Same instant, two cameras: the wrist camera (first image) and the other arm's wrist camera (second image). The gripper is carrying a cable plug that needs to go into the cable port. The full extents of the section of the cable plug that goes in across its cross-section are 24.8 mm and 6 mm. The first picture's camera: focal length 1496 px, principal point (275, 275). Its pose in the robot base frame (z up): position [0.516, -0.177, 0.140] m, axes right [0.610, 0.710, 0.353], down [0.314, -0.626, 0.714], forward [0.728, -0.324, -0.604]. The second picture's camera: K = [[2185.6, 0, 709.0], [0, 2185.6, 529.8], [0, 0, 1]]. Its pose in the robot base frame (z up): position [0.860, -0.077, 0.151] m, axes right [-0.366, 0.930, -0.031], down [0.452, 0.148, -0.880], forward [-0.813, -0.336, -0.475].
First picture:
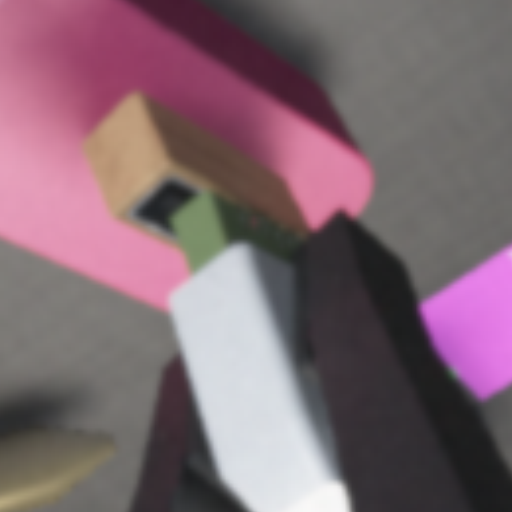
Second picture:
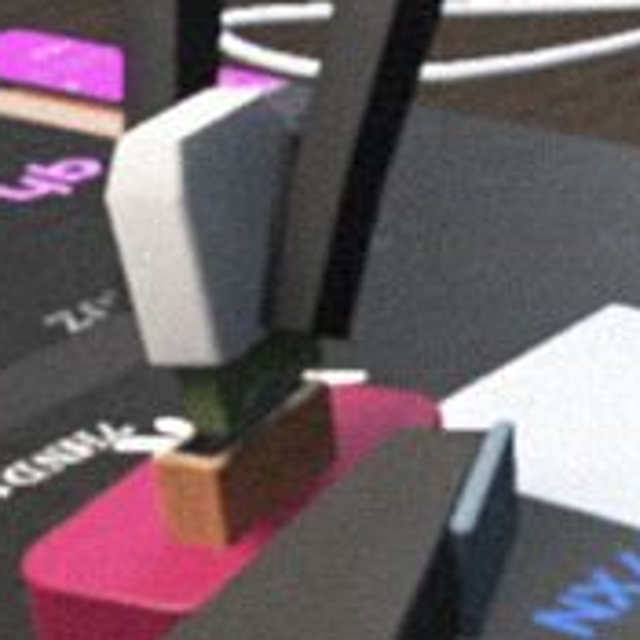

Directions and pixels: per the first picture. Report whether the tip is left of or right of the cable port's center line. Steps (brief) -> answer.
Tip at (259, 238), cable port at (221, 233)
Gap along the axis ≈ 3.9 mm
Pushed straight in, it lands at (247, 215)
Its miss has a component of 31.3 px right
Scale that way ≈ 8.5 px/mm
Offset = 31.3 / 8.5 = 3.7 mm
Answer: right

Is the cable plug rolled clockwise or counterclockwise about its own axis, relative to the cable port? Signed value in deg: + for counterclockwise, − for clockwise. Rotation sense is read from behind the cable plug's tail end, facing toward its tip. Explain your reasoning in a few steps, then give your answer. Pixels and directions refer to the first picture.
Across its tip, its midline runs from (240, 253) to (278, 223)
Matched to the cable port, that would run from (240, 252) to (278, 224)
So it's rolled about 1° counterclockwise
Answer: 1

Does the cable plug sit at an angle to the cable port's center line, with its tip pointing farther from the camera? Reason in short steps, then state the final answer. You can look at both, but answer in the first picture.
If it were straight, the cable plug would be seen about 51° from end-on
It's seen about 54° from end-on
Its tail end leans 54 - 51 = 3° farther from the camera, so its tip points closer to the camera
Answer: no

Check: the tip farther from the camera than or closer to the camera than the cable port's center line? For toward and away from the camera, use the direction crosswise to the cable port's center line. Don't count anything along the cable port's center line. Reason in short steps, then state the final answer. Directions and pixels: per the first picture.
The first picture: tip at (259, 238), cable port at (221, 233)
The second picture: tip at (260, 395), cable port at (243, 415)
Let g be the gap along the axis, d the offset away from the first picture's camera, and s the offset to the right in the first picture
s ≈ 3.7 mm
In the first picture it looks 2.4 mm out along the axis: 0.77 g + 0.64 d - 0.01 s = 2.4
In the second picture it looks 2.4 mm out along the axis: 0.91 g - 0.2 d - 0.36 s = 2.4
Solving: g = 3.9 mm, d = -0.9 mm
Answer: closer

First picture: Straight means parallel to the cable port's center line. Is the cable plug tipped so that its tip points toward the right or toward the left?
Its tip points toward the right.
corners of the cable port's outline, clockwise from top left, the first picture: (129, 213), (169, 176), (305, 250), (267, 283)
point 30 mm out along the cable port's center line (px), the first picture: (315, 430)
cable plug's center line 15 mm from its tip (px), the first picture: (296, 342)
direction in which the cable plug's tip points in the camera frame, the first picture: [-0.28, -0.78, 0.56]
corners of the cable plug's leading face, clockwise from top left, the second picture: (190, 433), (288, 358), (326, 358), (230, 435)
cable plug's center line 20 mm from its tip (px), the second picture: (225, 251)
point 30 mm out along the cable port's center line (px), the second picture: (212, 202)
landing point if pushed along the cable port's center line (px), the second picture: (264, 421)

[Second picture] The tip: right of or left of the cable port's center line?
right

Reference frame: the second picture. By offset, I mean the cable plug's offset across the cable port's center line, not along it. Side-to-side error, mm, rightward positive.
2.6 mm
